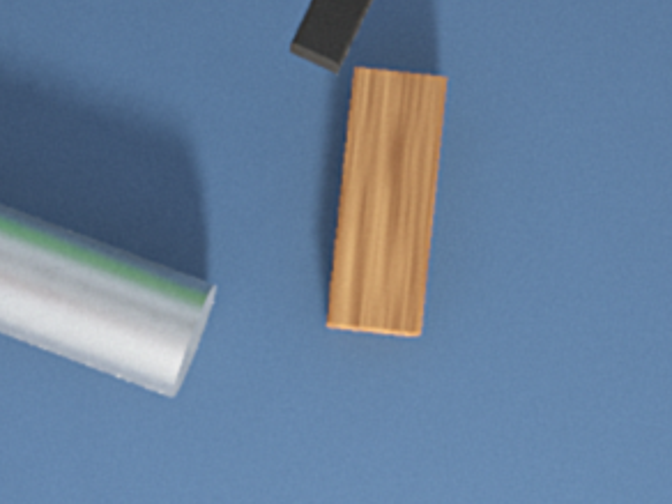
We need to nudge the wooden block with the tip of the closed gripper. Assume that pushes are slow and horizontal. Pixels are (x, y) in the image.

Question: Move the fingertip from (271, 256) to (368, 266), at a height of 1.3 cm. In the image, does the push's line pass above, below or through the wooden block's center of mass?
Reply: Below it

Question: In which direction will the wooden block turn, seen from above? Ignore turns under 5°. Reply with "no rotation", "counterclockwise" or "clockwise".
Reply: counterclockwise
